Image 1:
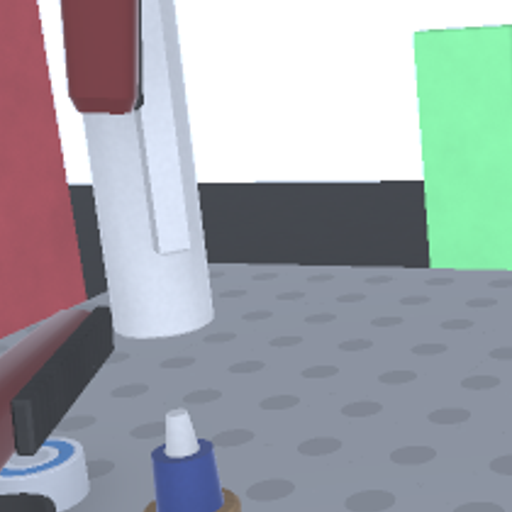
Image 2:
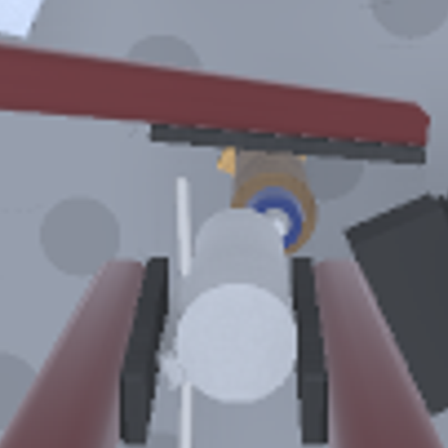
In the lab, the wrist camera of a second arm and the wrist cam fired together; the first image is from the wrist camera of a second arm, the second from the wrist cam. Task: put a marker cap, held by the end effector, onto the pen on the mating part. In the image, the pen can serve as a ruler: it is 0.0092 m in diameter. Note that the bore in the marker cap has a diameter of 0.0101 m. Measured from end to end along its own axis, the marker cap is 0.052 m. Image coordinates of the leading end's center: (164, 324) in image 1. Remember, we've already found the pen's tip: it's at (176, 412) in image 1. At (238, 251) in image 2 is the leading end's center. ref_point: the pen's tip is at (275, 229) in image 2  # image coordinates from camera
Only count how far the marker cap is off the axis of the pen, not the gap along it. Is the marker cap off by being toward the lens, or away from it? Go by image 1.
Toward the lens, 5.3 mm.
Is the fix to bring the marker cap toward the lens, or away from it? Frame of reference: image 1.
Away from the lens, 5.3 mm.
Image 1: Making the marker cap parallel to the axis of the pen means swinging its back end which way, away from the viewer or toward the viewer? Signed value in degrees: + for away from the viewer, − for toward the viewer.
-0.3
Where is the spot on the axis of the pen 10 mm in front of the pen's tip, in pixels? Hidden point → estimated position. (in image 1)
(166, 341)
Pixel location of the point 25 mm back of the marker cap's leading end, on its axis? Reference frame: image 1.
(137, 125)
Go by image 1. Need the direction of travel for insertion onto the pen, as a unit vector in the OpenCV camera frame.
[0.08, 0.96, 0.27]
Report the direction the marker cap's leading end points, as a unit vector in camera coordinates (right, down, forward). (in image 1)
[0.07, 0.96, 0.27]
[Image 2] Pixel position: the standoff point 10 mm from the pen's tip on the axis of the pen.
(276, 240)
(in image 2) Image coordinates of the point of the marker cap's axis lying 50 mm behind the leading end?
(237, 338)
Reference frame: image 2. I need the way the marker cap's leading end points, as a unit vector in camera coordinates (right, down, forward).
[-0.01, -0.18, 0.98]
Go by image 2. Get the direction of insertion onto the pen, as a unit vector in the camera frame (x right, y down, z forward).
[0.00, -0.17, 0.99]
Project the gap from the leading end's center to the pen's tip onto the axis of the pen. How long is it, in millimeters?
13.9 mm
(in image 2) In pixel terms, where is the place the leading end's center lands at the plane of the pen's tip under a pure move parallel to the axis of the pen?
(239, 235)
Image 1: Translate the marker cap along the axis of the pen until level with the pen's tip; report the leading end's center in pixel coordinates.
(179, 426)
